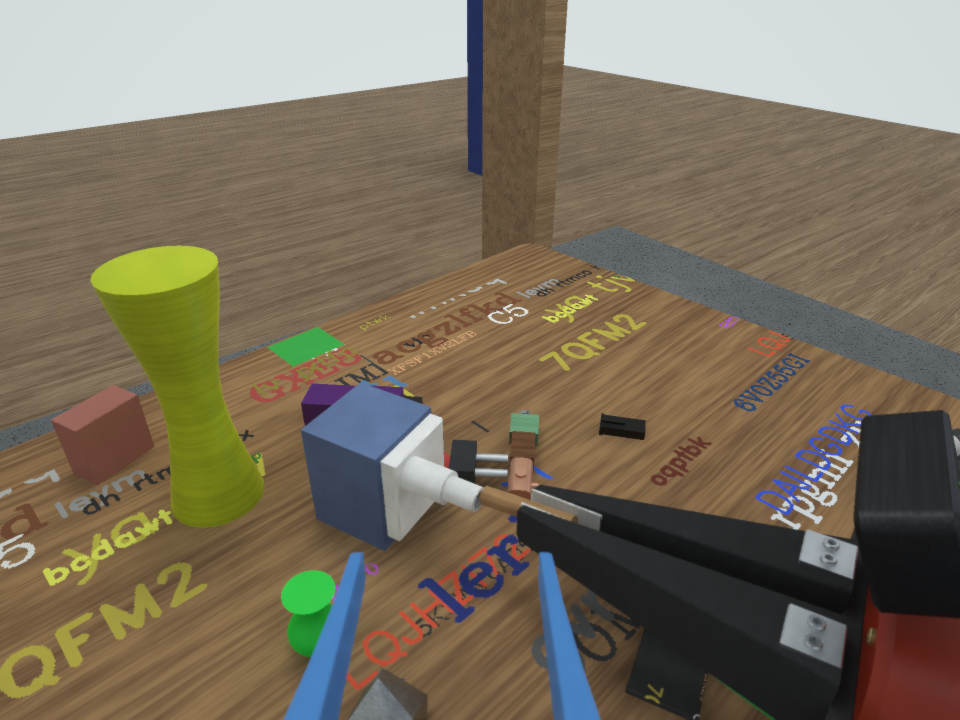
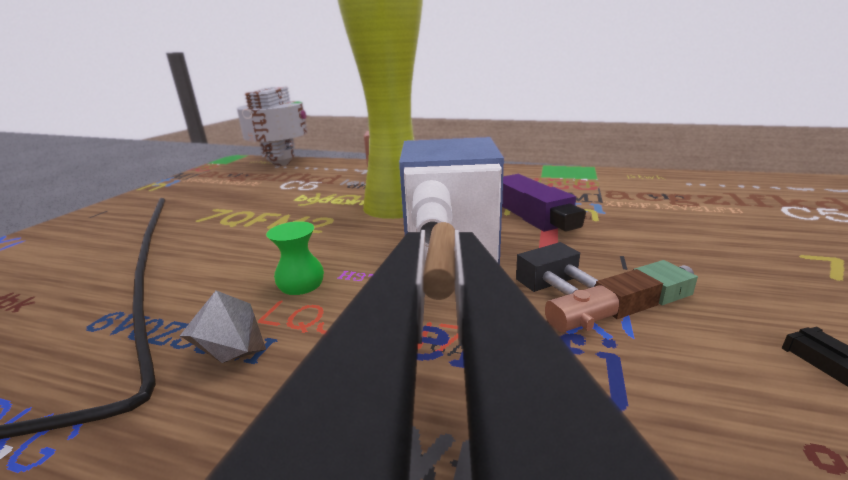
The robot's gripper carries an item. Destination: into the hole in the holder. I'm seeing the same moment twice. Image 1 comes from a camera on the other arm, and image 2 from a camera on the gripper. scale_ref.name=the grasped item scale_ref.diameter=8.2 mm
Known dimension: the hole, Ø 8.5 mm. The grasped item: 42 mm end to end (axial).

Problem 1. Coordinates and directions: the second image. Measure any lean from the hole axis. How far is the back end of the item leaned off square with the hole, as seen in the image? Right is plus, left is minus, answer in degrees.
-3°
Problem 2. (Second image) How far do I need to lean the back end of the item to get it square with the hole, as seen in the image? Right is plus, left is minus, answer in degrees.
3°
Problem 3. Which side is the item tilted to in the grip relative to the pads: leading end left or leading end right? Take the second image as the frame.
right
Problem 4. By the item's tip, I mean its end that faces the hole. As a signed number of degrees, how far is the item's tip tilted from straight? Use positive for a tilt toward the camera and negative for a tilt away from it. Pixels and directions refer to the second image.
-8°
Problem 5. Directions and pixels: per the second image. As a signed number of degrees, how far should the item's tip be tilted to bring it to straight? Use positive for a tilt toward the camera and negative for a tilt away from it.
+8°
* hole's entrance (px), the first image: (478, 500)
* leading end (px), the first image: (484, 495)
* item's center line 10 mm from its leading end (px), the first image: (504, 502)
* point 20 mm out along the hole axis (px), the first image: (521, 517)
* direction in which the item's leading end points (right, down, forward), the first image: [-0.83, -0.17, 0.53]
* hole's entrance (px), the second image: (432, 233)
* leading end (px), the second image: (443, 233)
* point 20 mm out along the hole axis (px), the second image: (433, 261)
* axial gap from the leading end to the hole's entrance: 0.7 mm
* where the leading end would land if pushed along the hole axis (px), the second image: (443, 232)
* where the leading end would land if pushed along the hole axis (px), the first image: (483, 494)
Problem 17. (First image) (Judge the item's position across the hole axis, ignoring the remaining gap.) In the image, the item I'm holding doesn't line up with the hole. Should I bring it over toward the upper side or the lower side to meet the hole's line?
lower
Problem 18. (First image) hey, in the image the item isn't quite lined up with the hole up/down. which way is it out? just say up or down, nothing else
up
